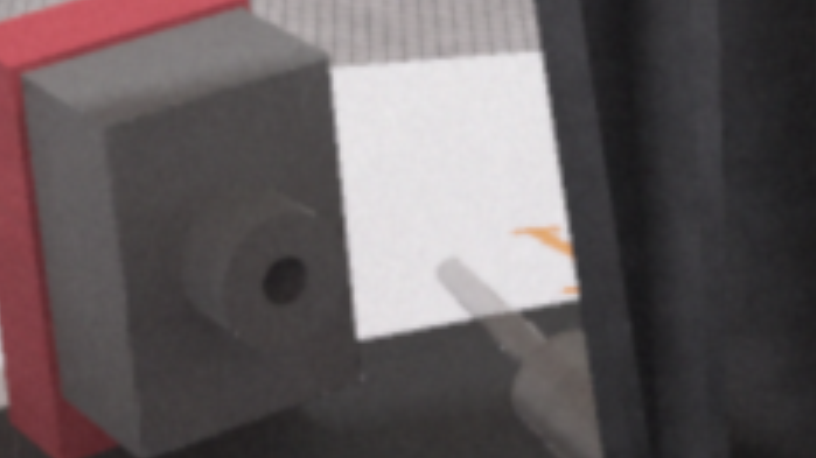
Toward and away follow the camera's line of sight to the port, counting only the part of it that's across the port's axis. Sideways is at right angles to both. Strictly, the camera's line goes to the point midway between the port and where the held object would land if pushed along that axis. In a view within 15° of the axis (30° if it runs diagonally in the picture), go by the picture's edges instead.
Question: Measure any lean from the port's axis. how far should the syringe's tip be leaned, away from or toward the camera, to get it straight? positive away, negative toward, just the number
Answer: +9°

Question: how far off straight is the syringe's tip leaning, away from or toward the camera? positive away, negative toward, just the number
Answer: -9°

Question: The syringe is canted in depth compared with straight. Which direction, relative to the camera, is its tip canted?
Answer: Toward the camera

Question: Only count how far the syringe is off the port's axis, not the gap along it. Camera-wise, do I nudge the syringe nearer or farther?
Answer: nearer

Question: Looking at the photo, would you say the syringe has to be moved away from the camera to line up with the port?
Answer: No

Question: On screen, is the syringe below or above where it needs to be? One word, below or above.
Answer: above

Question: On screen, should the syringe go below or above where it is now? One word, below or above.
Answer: below

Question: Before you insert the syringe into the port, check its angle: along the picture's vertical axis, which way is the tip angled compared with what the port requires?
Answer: Up

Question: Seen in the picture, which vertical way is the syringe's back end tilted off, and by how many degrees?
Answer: Down, 10°
